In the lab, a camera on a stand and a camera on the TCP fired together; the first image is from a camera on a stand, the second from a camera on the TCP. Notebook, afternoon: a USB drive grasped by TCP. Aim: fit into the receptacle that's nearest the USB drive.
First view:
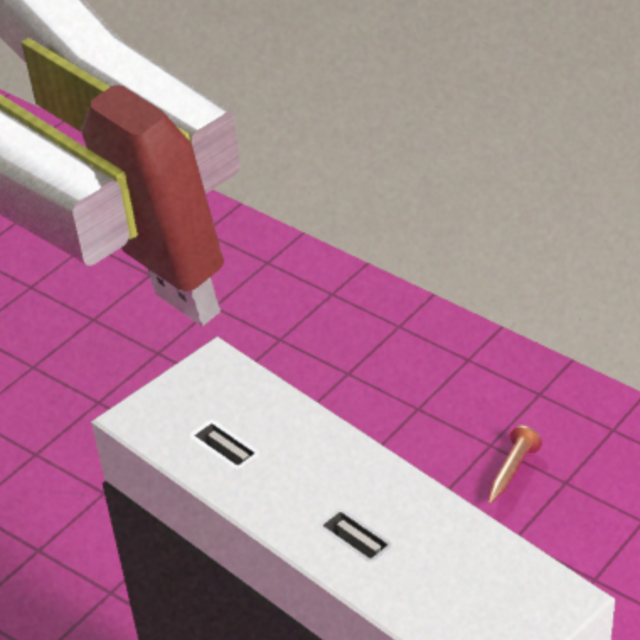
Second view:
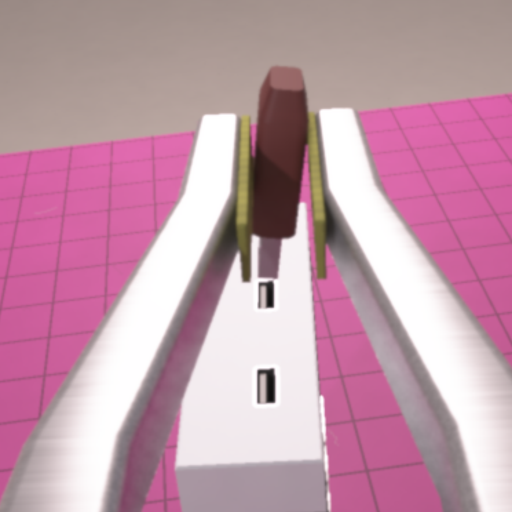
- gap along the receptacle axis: 0.037 m
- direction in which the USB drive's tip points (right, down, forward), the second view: [-0.08, 0.88, 0.47]

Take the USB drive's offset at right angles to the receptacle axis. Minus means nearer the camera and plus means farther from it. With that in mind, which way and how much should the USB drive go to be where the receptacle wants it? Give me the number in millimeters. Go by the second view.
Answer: +1 mm

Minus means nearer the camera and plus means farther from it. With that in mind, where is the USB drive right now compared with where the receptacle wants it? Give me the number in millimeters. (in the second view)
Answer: -1 mm
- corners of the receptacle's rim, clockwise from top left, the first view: (192, 435), (211, 422), (256, 453), (237, 467)
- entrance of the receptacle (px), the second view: (266, 385)
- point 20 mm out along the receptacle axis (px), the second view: (260, 321)
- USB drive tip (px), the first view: (187, 303)
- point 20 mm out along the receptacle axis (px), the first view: (213, 367)
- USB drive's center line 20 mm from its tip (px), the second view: (275, 185)

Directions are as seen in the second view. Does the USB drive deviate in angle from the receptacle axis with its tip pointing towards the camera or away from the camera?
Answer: towards
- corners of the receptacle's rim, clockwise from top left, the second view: (256, 368), (276, 367), (276, 404), (255, 405)
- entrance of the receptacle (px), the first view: (224, 444)

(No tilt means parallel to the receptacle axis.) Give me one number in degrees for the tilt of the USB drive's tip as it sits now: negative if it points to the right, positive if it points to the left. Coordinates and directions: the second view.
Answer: +9°
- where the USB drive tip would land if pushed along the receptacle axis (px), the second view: (278, 387)
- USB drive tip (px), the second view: (267, 264)
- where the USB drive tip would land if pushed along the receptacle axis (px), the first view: (211, 450)

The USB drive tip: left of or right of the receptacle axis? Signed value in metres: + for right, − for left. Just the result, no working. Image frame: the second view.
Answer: 0.003

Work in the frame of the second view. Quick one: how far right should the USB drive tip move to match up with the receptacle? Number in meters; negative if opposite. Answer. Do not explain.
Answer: -0.003

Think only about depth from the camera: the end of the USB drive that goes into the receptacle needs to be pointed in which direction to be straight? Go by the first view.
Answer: Toward the camera

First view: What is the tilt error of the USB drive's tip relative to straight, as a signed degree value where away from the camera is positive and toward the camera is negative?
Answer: +7°
